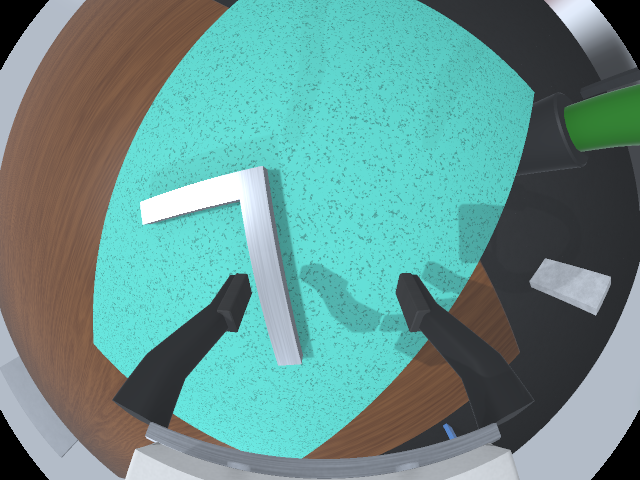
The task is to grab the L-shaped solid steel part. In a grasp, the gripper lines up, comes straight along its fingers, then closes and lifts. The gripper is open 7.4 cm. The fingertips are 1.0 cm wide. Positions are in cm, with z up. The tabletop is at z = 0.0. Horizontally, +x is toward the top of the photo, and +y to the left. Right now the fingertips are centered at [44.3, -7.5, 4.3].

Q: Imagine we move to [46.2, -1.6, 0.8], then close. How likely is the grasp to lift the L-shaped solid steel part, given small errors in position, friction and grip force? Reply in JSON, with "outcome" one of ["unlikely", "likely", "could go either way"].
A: {"outcome": "likely"}

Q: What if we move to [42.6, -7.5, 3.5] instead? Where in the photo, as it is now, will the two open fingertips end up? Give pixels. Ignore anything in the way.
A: [257, 307] and [389, 307]
